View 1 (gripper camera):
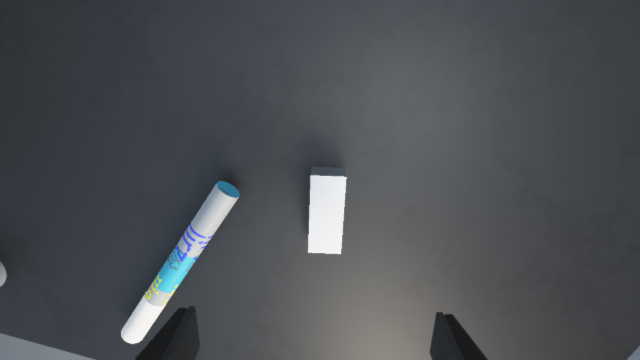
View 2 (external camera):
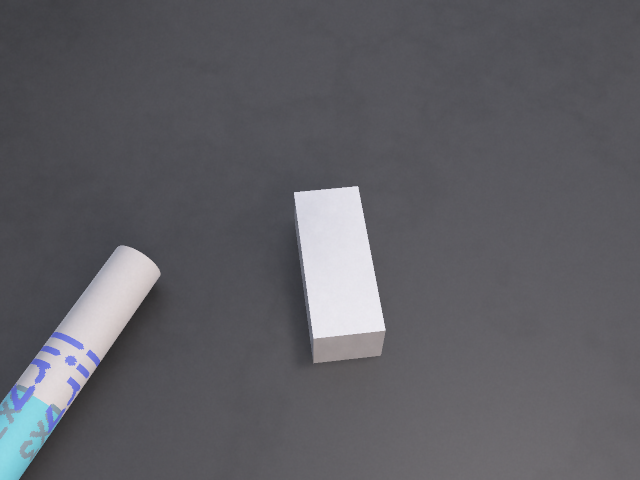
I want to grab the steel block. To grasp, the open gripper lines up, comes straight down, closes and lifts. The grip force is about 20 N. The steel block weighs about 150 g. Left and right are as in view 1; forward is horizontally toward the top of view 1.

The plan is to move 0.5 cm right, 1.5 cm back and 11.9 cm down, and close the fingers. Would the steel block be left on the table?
No
